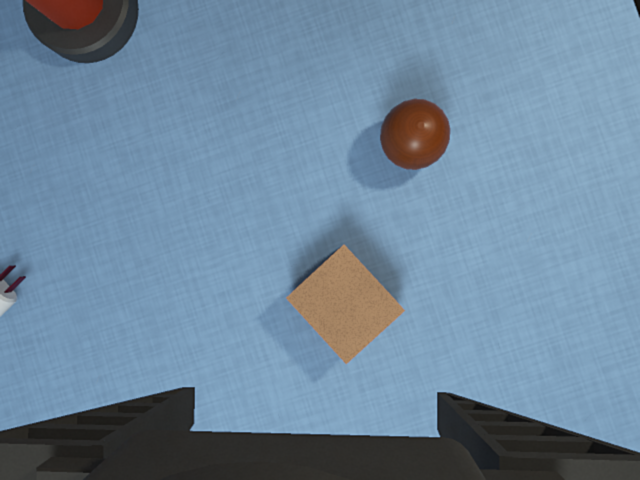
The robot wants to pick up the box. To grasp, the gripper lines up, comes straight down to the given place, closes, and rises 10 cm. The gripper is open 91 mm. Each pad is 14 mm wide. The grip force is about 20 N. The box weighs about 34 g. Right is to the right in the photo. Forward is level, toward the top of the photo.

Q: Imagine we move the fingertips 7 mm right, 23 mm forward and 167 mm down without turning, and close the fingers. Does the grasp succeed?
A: No.

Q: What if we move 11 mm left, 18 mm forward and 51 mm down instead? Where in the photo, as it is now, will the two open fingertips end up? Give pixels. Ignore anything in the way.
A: (208, 330) and (391, 332)

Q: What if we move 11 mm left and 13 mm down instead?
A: (178, 393) and (400, 397)
